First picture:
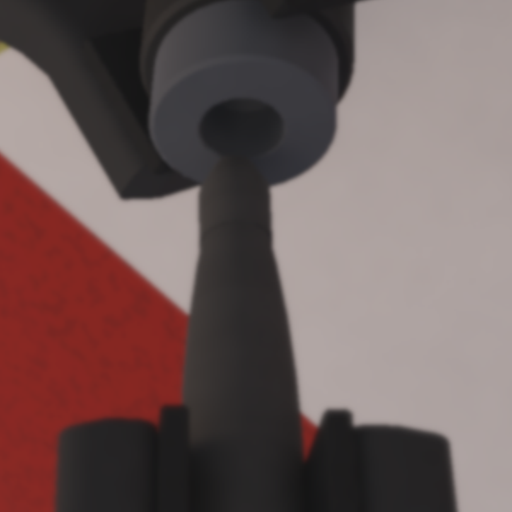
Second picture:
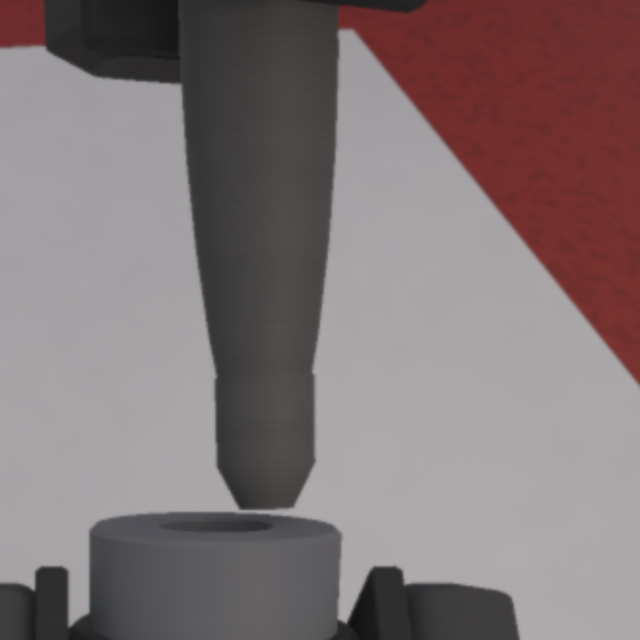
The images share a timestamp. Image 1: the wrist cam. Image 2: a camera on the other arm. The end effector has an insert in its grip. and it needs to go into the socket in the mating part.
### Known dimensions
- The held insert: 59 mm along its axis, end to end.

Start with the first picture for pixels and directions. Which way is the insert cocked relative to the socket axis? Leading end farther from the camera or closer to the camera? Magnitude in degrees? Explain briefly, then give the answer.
If it were straight, the insert would be seen about 49° from end-on
It's seen about 48° from end-on
Its rear end leans 49 - 48 = 1° closer to the camera, so its leading end points farther from the camera
Final answer: Farther, 1°
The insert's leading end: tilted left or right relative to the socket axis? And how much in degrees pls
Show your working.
Leading end at (233, 168)
30 mm back along its center line: (241, 445)
If it were straight, that would be at (214, 446)
The difference has a component of 26.2 px right
At about 11.85 px/mm, that's 26.2 / 11.85 = 2.2 mm
Its rear end leans asin(2.2 / 30) = 4° that way, so its leading end points left
Final answer: Left, 4°
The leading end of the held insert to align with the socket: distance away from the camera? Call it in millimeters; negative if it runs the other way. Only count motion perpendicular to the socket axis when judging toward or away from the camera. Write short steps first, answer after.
The first picture: leading end at (233, 168), socket at (241, 130)
The second picture: leading end at (266, 508), socket at (214, 525)
Let g be the gap along the axis, d the offset away from the first picture's camera, and s the offset to the right in the first picture
s ≈ -0.5 mm
In the first picture it looks 3.5 mm out along the axis: 0.73 g + 0.68 d = 3.5
In the second picture it looks 1.2 mm out along the axis: 0.99 g + 0.07 d + 0.1 s = 1.2
Solving: g = 1.0 mm, d = 4.1 mm
Final answer: -4.1
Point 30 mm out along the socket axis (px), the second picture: (227, 56)
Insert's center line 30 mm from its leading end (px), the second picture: (258, 53)
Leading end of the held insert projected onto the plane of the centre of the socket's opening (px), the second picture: (265, 522)
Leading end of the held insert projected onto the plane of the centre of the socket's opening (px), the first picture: (234, 160)
